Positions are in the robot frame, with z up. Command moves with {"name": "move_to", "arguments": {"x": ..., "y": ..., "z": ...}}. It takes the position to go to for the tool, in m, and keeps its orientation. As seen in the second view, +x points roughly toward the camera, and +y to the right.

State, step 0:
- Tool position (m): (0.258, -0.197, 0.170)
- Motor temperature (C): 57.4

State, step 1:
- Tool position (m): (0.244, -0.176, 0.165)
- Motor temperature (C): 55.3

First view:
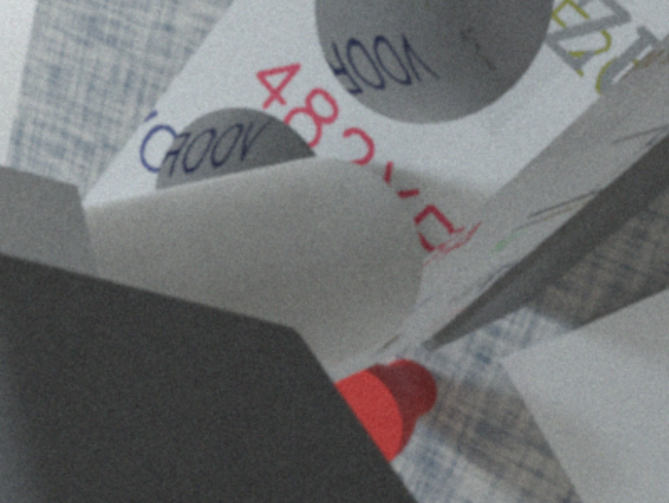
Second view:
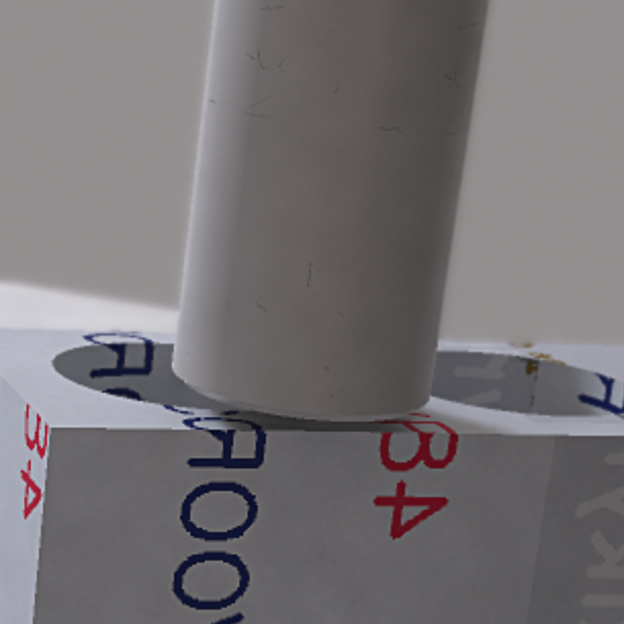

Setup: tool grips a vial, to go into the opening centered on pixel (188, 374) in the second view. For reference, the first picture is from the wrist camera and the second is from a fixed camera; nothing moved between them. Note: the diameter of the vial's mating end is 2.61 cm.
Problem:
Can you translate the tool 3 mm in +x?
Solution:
{"name": "move_to", "arguments": {"x": 0.247, "y": -0.176, "z": 0.165}}
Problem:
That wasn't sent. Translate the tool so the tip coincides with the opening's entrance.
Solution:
{"name": "move_to", "arguments": {"x": 0.232, "y": -0.186, "z": 0.163}}
